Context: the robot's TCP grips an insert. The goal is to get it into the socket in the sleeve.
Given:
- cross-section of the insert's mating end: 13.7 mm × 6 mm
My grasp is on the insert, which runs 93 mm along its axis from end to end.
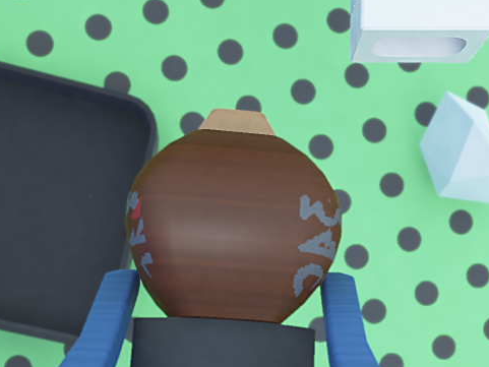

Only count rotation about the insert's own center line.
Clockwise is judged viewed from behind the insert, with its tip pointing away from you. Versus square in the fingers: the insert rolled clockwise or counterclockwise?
clockwise
